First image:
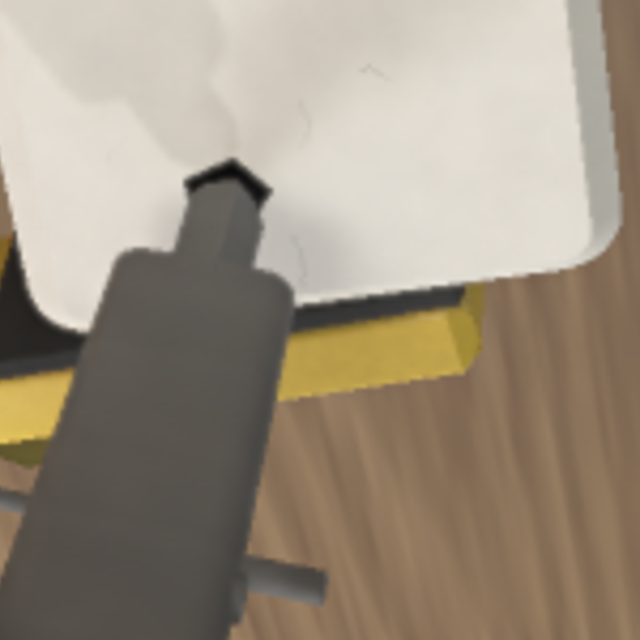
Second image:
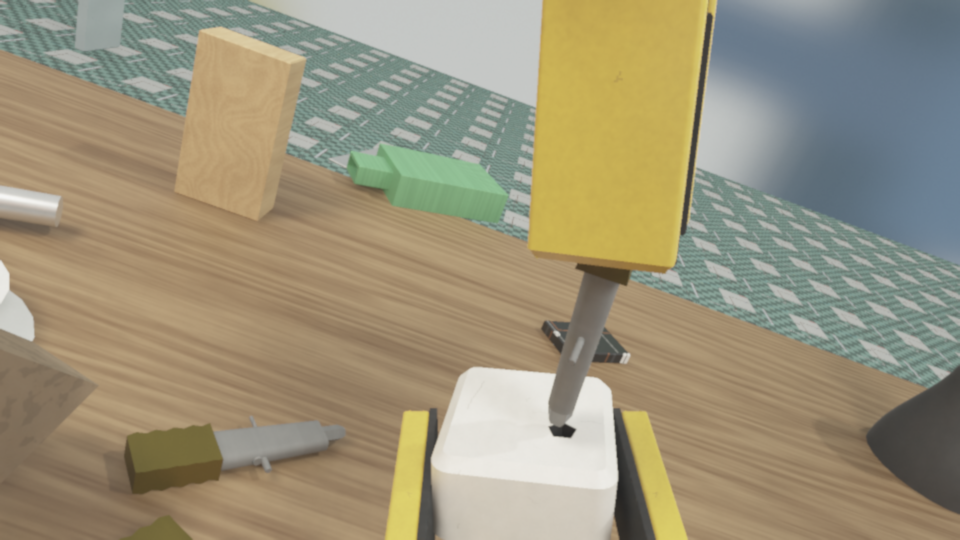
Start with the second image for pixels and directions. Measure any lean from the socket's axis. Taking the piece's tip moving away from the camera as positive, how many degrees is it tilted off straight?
15°

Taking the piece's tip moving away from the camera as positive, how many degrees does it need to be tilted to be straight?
-15°

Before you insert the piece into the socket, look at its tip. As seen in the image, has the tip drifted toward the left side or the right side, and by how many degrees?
The left side, 9 degrees

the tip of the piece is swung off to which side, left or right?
left

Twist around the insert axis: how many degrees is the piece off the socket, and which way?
12°, clockwise

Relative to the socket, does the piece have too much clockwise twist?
Yes.

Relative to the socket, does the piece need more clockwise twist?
No.

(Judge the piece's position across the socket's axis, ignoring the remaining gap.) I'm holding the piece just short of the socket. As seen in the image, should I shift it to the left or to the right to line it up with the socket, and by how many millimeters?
To the right, 1 mm

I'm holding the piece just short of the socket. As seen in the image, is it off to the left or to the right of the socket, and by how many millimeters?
To the left, 1 mm

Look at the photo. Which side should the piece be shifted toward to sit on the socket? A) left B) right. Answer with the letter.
B
